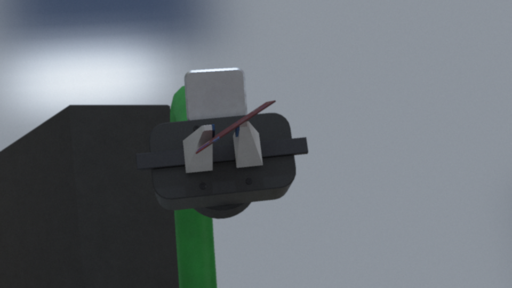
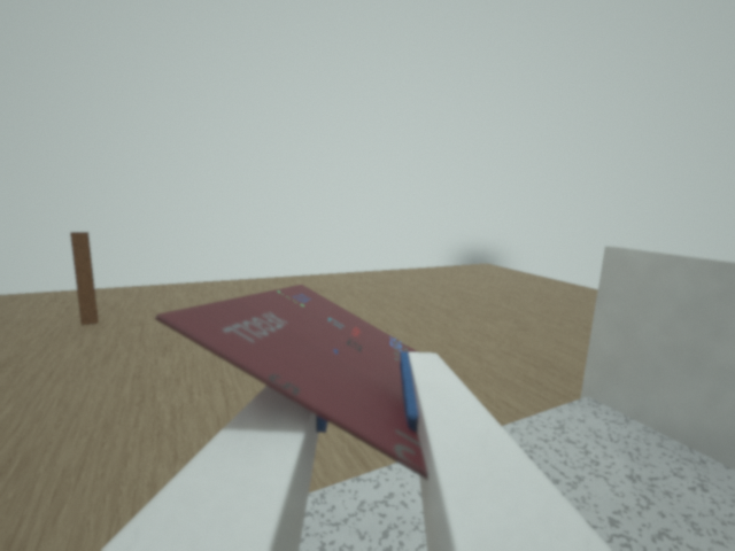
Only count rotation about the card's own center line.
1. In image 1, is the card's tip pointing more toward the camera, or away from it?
toward
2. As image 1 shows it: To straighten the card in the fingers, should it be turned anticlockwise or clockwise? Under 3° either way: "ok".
clockwise
